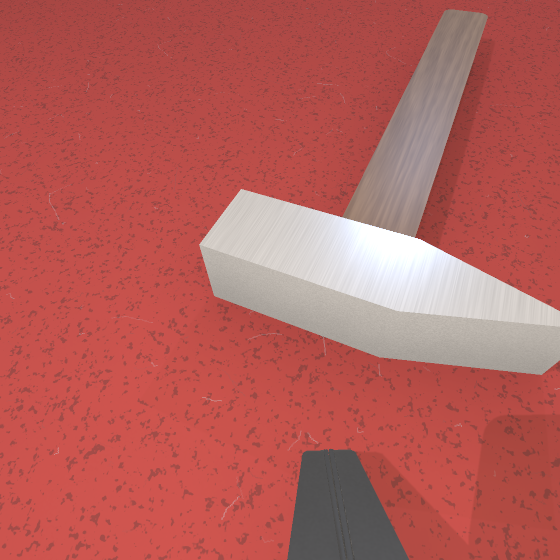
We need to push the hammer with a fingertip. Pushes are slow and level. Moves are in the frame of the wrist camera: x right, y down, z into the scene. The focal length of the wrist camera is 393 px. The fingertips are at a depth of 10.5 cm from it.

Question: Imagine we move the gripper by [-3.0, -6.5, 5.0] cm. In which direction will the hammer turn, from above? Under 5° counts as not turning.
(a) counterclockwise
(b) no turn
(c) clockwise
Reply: c

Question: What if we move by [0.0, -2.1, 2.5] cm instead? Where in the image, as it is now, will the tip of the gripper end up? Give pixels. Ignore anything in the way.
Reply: [319, 359]

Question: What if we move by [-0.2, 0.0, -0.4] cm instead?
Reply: [321, 462]

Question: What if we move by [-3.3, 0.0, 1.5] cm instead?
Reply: [215, 433]

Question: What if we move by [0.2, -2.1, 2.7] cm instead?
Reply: [325, 357]

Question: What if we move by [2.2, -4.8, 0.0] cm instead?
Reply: [411, 275]

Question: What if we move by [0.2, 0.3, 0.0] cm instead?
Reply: [334, 467]
